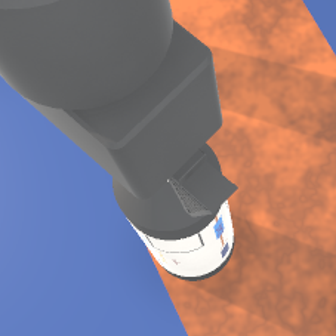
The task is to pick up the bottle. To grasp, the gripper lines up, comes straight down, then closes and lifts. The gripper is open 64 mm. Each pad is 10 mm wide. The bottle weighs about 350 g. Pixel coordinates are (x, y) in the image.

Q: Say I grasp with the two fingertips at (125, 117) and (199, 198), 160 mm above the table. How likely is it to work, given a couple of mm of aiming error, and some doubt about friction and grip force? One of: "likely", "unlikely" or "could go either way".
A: likely
